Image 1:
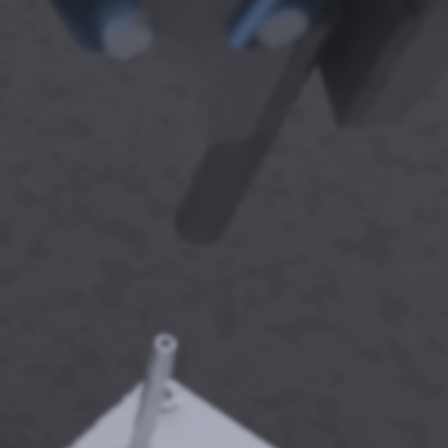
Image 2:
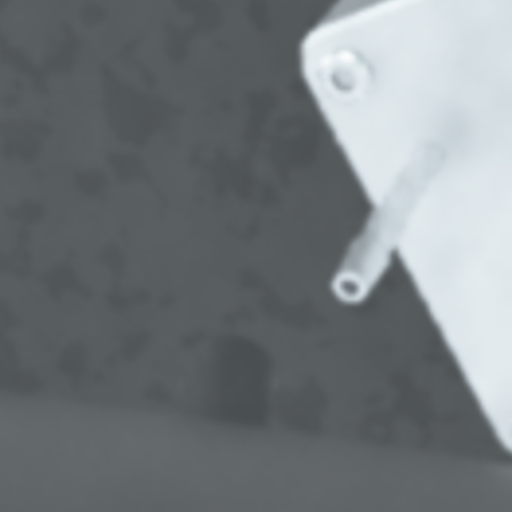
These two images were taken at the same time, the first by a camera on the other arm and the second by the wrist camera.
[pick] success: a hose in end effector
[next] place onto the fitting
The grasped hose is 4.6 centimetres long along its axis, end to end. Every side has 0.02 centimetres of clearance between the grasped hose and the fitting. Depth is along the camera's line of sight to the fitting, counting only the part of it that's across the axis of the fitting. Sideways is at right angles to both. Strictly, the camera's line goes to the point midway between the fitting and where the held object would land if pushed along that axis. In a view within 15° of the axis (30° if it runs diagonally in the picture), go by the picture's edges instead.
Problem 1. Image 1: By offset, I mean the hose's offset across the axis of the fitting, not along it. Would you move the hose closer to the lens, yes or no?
Yes
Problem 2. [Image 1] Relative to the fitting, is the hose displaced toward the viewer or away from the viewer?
Away from the viewer
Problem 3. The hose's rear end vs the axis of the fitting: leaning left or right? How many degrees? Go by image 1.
7° right
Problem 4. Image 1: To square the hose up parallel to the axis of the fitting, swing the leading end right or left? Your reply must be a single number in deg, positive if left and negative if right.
-7
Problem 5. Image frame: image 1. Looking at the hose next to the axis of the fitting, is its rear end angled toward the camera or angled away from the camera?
toward
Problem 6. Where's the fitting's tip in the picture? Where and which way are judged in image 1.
[165, 343]
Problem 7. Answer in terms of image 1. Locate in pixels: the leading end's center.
[199, 223]
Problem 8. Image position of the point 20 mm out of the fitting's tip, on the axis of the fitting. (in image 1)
[188, 251]
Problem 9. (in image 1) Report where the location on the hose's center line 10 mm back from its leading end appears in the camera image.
[218, 185]
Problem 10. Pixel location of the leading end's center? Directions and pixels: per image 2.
[230, 369]
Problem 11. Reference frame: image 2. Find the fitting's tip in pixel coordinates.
[349, 287]
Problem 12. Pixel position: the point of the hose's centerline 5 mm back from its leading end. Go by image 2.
[223, 406]
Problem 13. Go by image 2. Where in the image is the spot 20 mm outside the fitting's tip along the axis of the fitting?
[279, 406]
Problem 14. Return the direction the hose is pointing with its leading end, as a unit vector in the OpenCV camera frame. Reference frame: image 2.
[0.00, -0.55, 0.83]
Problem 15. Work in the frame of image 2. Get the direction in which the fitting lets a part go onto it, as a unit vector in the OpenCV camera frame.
[0.26, -0.50, 0.83]
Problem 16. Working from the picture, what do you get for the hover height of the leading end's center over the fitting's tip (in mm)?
21
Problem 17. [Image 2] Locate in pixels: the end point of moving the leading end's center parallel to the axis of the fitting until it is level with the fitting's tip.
[309, 249]
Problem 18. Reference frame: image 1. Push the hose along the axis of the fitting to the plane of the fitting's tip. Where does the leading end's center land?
[175, 319]
